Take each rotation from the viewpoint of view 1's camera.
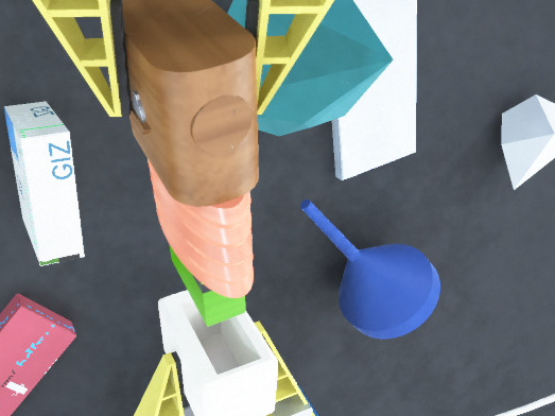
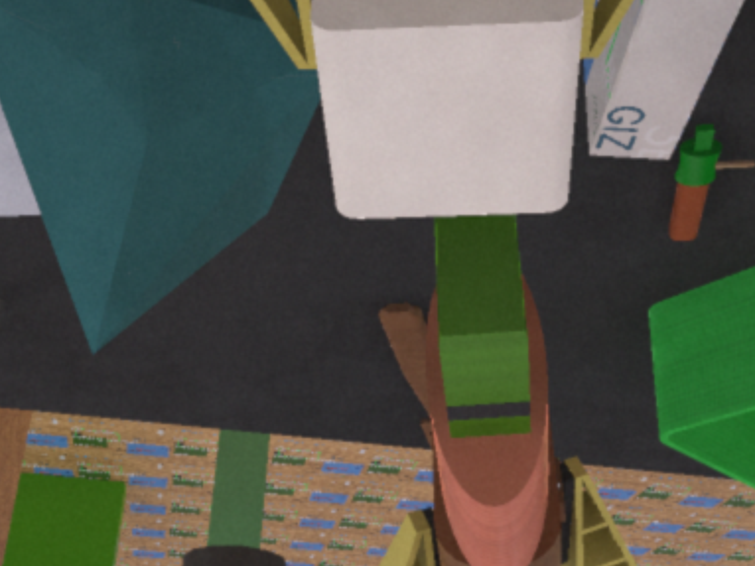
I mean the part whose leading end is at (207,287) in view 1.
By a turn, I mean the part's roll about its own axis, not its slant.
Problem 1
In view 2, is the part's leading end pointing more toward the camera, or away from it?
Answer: toward
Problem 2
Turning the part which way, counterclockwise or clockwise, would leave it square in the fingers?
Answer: clockwise
